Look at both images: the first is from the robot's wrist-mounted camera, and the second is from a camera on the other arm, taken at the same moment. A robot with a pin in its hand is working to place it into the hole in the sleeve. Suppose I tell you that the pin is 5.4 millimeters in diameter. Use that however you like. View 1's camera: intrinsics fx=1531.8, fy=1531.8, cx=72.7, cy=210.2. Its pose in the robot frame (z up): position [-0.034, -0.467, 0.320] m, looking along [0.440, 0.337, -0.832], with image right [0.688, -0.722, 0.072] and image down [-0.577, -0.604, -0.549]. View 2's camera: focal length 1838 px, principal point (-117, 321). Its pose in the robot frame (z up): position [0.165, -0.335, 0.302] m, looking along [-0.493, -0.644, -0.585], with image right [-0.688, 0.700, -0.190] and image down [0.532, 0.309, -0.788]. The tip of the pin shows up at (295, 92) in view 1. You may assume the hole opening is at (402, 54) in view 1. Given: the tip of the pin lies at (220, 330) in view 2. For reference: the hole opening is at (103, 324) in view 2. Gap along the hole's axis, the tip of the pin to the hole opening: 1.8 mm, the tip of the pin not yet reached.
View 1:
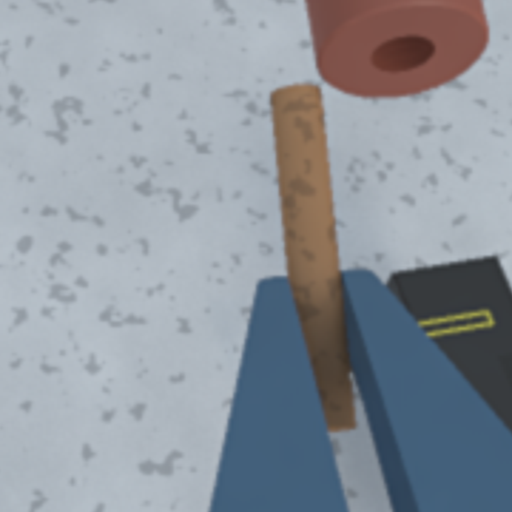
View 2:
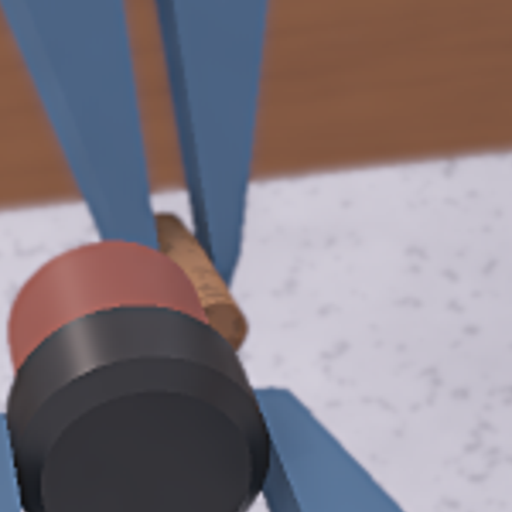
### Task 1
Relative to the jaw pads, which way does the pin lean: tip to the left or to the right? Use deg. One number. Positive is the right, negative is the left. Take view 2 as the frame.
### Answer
-1
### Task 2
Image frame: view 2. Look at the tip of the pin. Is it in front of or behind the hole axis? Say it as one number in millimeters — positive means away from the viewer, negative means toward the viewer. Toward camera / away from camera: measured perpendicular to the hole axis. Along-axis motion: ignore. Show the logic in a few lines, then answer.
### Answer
View 2: tip at (220, 330), hole at (103, 324)
View 1: tip at (295, 92), hole at (402, 54)
Let g be the gap along the axis, d the offset away from view 2's camera, and s the offset to the right in view 2
s ≈ 9.9 mm
In view 2 it looks -3.3 mm out along the axis: 0.54 g - 0.84 d + 0.05 s = -3.3
In view 1 it looks 1.5 mm out along the axis: 0.85 g + 0.46 d - 0.26 s = 1.5
Solving: g = 1.7 mm, d = 5.6 mm
=> +5.6
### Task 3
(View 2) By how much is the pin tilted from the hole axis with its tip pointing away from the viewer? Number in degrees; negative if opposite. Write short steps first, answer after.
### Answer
Tip at (220, 330)
30 mm back along its center line: (170, 246)
If it were straight, that would be at (164, 184)
The difference has a component of 56.9 px away from the viewer
At about 8.06 px/mm, that's 56.9 / 8.06 = 7.1 mm
Its tail end leans asin(7.1 / 30) = 14° that way, so its tip points toward the viewer
=> -14
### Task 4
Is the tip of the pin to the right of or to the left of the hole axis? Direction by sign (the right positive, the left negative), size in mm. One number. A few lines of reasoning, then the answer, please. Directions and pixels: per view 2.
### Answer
Tip at (220, 330), hole at (103, 324)
Gap along the axis ≈ 1.8 mm
Pushed straight in, it lands at (224, 340)
Its miss has a component of 109.6 px to the right
Scale that way ≈ 11.02 px/mm
Offset = 109.6 / 11.02 = 9.9 mm
=> +9.9
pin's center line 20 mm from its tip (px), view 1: (314, 279)
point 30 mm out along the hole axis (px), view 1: (456, 319)
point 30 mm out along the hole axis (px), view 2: (62, 176)
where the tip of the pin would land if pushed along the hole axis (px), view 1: (293, 77)
